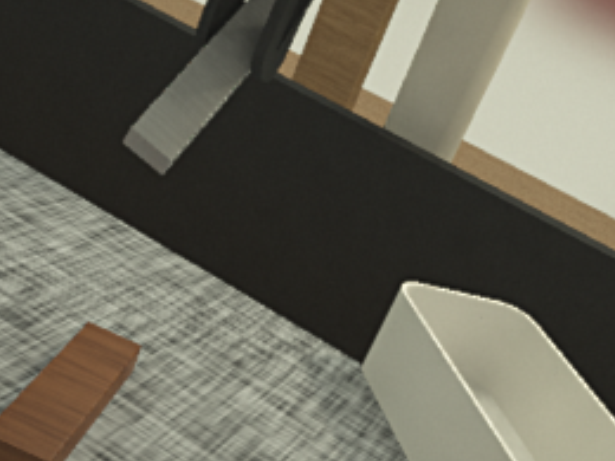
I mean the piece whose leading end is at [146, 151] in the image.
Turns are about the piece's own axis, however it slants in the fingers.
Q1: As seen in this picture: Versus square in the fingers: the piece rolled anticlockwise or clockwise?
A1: Clockwise
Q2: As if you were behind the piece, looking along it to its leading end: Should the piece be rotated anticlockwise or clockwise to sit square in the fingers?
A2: Clockwise
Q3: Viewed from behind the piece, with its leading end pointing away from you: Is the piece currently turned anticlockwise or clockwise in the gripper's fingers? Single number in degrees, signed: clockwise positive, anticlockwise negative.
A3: -20.5
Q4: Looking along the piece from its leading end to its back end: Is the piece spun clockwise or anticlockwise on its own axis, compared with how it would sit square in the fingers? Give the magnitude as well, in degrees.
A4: 20.5° clockwise
